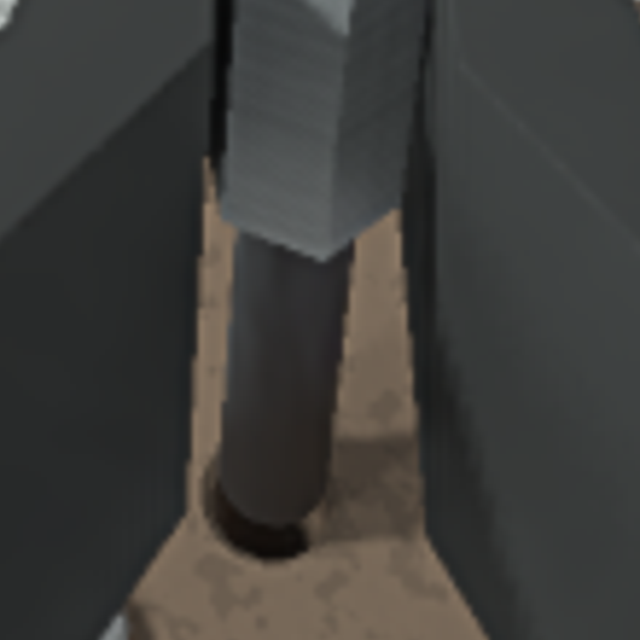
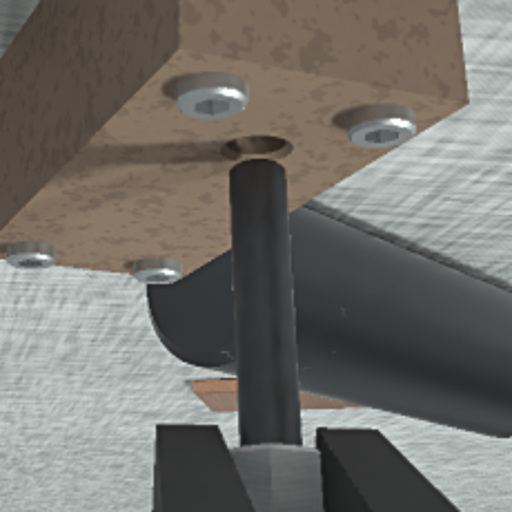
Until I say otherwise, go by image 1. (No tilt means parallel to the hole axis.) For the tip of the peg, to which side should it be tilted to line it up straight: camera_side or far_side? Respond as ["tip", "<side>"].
["tip", "camera_side"]
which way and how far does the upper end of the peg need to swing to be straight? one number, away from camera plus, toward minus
+2°
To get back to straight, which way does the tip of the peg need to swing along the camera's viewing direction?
Toward the camera
